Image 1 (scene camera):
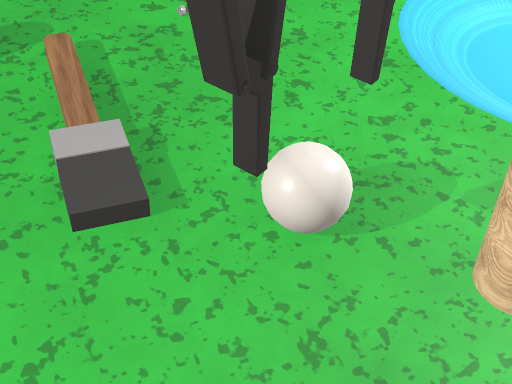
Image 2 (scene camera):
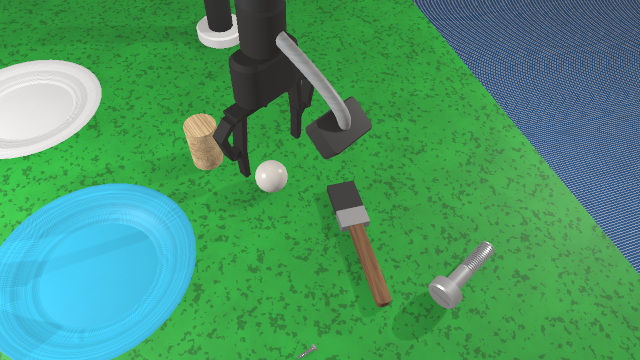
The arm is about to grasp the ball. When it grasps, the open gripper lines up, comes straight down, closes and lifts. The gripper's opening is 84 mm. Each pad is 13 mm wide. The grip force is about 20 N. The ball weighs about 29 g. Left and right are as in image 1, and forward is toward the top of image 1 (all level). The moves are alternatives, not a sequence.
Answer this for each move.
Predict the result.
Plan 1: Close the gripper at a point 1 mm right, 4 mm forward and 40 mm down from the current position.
It's held firmly, and lifts cleanly.
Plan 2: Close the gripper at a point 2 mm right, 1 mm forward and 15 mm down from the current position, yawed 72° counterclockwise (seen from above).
The fingers miss it, and close on air.
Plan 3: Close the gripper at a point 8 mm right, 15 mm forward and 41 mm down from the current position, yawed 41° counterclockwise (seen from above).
It's held firmly, and lifts cleanly.
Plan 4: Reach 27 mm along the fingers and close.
It slips out of the fingers as they lift.
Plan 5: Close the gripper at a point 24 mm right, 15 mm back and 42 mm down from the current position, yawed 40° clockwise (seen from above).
A finger catches its edge, and pushes it aside.
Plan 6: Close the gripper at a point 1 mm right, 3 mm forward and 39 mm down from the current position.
It's held firmly, and lifts cleanly.
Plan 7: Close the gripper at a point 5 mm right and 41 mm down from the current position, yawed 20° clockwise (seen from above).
It's held firmly, and lifts cleanly.
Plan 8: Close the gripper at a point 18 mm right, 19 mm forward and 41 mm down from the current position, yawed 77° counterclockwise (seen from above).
It slips out as the fingers close.
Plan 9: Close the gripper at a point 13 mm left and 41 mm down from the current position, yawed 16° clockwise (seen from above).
It's held firmly, and lifts cleanly.
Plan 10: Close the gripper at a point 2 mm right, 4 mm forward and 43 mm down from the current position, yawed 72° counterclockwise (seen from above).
It's held firmly, and lifts cleanly.
